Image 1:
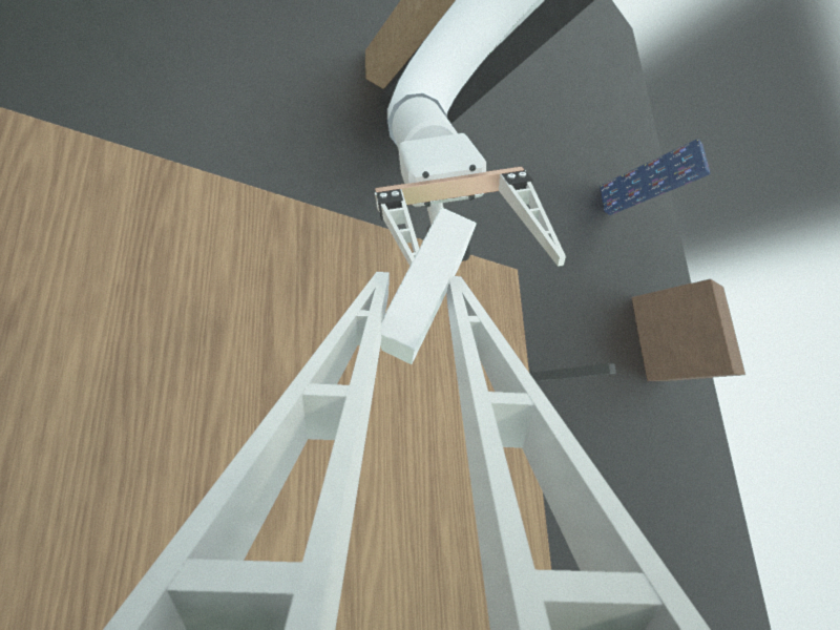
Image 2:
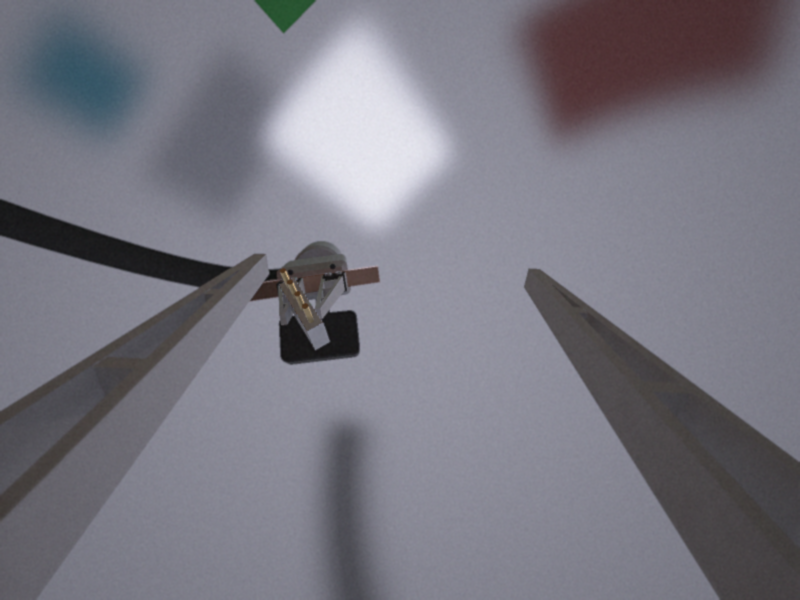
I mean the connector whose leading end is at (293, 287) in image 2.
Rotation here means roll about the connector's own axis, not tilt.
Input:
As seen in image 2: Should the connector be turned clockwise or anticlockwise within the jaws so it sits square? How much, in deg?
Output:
23 deg clockwise
